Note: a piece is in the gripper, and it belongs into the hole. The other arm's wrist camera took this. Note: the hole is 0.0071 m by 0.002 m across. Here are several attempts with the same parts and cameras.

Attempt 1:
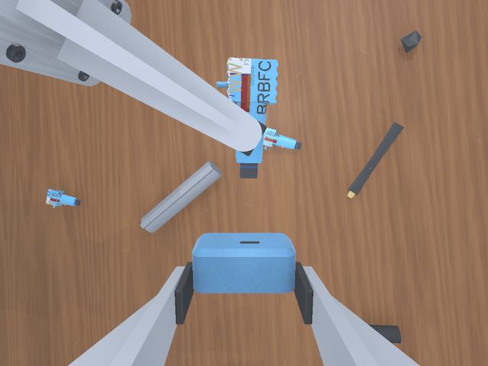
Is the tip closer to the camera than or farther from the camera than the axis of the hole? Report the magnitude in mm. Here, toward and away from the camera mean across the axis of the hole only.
1.3 mm closer
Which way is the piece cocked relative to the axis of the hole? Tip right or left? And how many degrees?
1° left
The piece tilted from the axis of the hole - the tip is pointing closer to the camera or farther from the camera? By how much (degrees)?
2° closer
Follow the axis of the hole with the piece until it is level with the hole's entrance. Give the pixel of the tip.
(248, 243)
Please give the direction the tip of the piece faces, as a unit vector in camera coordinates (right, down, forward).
[-0.02, 0.99, 0.16]
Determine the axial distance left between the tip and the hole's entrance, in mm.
24.6

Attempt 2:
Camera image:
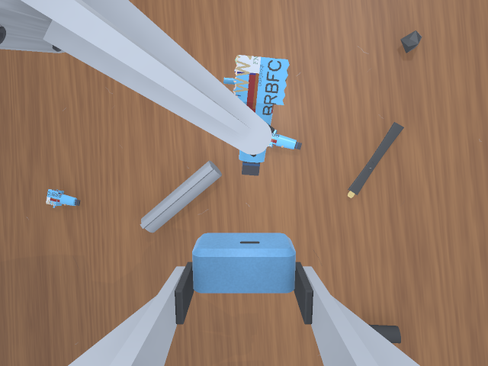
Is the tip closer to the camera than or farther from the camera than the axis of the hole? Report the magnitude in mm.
1.3 mm farther
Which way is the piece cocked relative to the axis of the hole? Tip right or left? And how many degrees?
5° left
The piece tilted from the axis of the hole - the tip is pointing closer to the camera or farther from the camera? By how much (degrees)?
10° farther
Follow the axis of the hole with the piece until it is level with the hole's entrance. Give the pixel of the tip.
(249, 241)
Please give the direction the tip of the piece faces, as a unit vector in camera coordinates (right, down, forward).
[-0.09, 0.93, 0.37]
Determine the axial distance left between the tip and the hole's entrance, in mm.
25.3

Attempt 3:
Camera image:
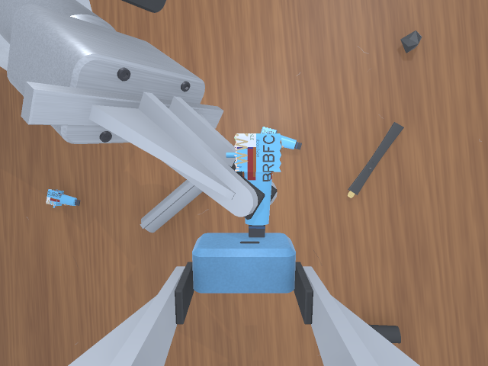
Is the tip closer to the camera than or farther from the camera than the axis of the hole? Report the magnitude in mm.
2.7 mm farther
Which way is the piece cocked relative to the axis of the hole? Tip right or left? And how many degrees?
0°
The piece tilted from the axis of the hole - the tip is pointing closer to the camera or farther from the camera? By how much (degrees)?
1° closer
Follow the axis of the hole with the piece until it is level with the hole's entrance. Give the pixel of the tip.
(256, 239)
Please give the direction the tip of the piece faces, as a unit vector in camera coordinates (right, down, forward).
[0.00, 0.99, 0.17]
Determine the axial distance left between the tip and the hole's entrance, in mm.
1.1

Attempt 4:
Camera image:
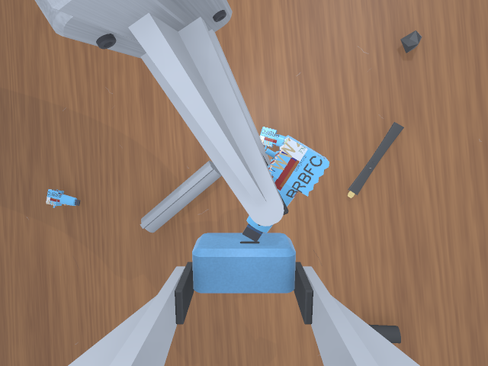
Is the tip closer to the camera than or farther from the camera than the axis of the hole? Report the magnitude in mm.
0.1 mm closer
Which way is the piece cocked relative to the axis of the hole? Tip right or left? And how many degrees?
30° left
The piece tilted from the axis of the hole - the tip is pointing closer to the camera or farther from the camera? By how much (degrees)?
8° farther
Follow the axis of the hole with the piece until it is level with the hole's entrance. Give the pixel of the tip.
(249, 242)
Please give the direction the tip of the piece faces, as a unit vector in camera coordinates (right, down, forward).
[-0.49, 0.82, 0.30]
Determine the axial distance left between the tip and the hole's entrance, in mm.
2.0

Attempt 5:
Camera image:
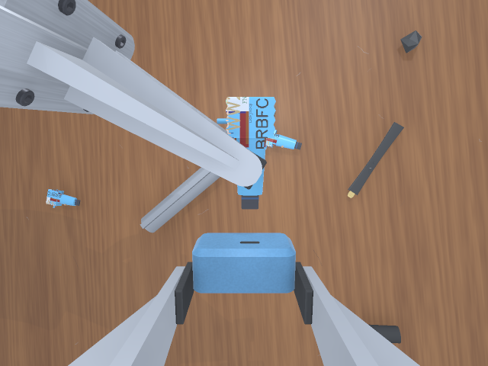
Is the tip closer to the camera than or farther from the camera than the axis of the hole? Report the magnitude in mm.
0.0 mm
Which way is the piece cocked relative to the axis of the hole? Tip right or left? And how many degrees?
0°
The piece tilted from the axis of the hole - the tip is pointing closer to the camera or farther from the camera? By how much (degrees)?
0°
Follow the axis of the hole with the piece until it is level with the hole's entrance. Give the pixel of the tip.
(249, 242)
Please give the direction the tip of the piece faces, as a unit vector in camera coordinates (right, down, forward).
[0.00, 0.98, 0.19]
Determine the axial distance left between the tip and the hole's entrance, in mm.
13.0

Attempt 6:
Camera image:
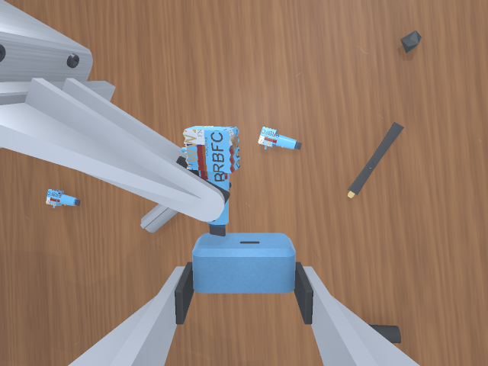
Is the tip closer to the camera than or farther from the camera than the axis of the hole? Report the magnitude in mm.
0.6 mm closer
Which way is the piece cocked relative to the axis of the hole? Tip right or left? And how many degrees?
2° right
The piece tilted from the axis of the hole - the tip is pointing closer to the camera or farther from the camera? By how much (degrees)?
9° farther
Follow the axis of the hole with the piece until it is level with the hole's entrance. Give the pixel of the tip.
(217, 243)
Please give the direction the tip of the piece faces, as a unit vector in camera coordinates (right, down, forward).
[0.03, 0.94, 0.34]
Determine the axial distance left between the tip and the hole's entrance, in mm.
3.4

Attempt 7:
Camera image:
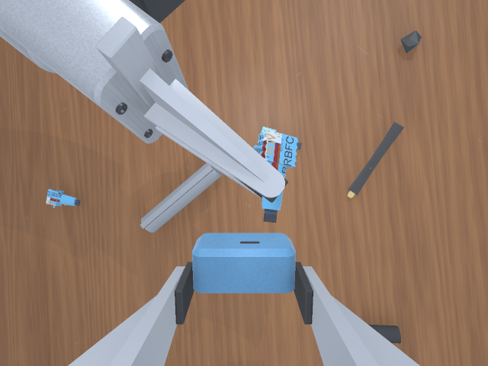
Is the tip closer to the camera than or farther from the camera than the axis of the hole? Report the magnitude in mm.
19.1 mm farther
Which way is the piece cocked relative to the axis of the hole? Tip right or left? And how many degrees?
5° left
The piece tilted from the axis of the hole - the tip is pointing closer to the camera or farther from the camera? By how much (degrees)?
18° closer
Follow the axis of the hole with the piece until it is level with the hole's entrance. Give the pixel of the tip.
(269, 225)
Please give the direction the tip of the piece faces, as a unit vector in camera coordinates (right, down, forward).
[-0.11, 0.99, -0.12]
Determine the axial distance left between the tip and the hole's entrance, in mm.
1.6

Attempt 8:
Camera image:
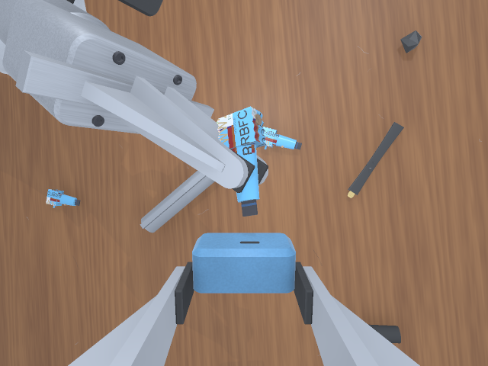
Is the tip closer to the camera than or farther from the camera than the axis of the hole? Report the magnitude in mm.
0.3 mm closer
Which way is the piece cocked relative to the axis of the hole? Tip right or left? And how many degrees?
7° right
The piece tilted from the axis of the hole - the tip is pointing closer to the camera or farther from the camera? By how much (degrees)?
21° closer
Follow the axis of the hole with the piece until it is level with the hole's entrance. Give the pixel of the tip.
(250, 242)
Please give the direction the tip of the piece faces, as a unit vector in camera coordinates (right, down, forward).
[0.11, 0.98, -0.17]
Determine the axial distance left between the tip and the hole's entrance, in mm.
10.5
